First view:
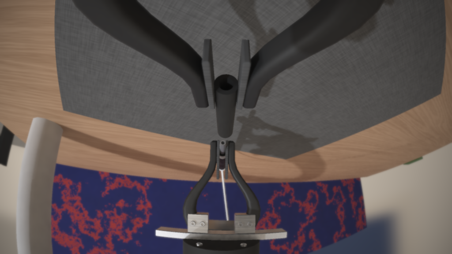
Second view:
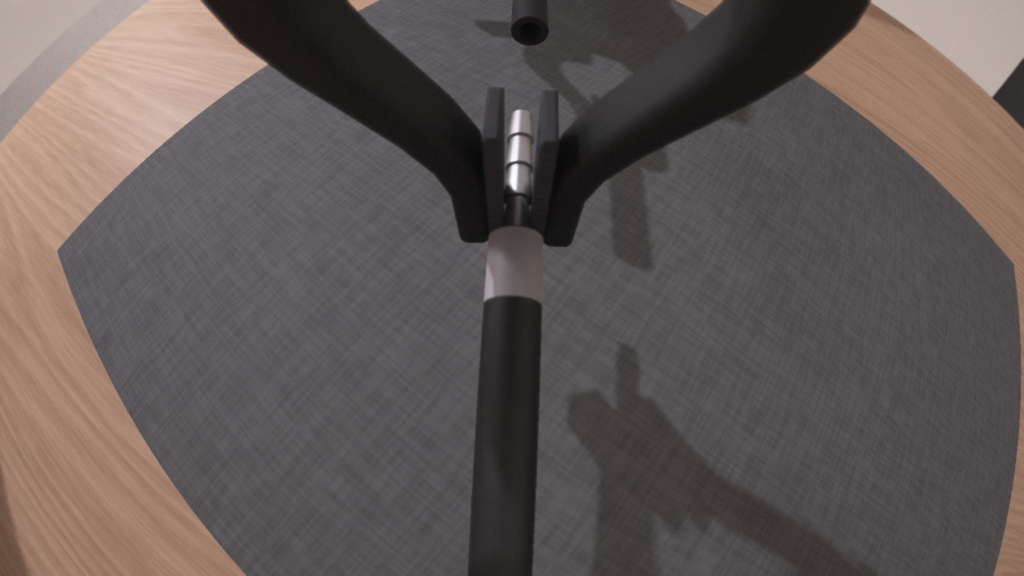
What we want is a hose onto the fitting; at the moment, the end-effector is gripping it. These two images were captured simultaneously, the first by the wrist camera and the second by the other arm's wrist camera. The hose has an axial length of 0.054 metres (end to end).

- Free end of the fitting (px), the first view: [222, 142]
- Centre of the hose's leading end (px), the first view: [225, 131]
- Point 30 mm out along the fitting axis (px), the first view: [223, 130]
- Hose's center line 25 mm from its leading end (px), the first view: [225, 114]
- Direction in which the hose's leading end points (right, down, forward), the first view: [-0.01, 0.36, 0.93]
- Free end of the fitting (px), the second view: [521, 116]
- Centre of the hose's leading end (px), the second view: [529, 31]
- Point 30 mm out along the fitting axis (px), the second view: [525, 35]
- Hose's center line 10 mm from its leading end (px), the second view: [529, 12]
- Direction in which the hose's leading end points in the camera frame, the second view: [-0.03, 0.92, -0.39]
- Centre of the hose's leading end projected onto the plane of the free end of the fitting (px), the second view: [526, 114]
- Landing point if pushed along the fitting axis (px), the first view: [224, 143]
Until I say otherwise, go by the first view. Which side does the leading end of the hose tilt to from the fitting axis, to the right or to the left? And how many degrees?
Right, 1°
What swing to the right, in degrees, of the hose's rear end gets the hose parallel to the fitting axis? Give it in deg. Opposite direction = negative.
1
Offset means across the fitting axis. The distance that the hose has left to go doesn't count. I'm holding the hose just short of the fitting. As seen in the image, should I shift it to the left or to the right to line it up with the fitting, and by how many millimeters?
To the left, 1.1 mm
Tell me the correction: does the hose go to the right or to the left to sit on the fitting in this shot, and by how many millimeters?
To the left, 1.1 millimeters
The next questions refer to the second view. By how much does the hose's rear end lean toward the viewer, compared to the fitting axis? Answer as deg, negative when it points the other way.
-1
